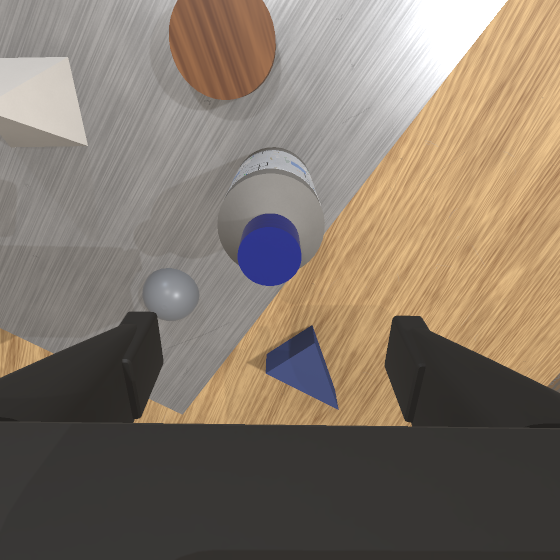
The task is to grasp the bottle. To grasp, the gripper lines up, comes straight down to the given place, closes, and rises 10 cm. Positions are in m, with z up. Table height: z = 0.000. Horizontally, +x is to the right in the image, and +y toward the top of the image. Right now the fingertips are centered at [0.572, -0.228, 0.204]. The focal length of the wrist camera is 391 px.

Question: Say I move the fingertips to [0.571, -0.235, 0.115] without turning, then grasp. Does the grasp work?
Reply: Yes.

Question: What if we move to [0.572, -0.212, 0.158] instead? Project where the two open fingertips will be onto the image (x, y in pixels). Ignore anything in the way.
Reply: [189, 225] and [361, 228]

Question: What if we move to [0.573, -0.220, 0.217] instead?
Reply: [143, 343] and [411, 347]

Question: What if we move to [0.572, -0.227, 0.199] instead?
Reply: [165, 326] and [383, 330]

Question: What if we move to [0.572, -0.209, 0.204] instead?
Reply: [150, 272] and [397, 277]

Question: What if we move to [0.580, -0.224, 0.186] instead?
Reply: [200, 292] and [400, 295]

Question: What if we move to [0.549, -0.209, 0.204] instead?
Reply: [54, 271] and [302, 276]

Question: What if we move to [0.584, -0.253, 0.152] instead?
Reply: [232, 315] and [378, 318]

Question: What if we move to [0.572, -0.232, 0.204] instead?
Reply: [163, 352] and [385, 355]
